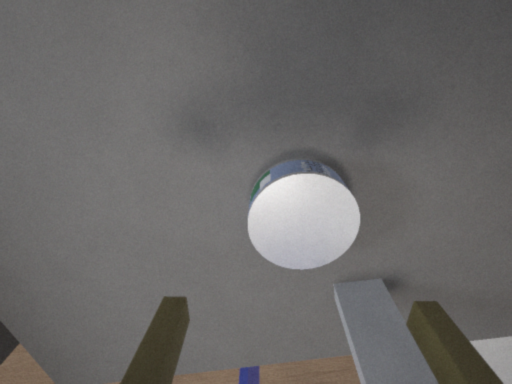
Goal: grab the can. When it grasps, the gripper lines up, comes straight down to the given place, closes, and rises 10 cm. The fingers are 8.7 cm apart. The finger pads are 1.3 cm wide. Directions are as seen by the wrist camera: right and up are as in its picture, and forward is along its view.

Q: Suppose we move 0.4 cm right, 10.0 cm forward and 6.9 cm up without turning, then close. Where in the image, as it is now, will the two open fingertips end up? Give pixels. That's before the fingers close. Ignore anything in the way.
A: [225, 162] and [340, 163]

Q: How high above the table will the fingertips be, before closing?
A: 1.5 cm

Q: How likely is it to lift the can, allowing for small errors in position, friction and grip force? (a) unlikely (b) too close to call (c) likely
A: a

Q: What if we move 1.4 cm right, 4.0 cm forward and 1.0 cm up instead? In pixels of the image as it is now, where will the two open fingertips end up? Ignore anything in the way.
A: [233, 259] and [394, 261]

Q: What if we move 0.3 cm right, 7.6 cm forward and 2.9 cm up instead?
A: [220, 217] and [349, 219]
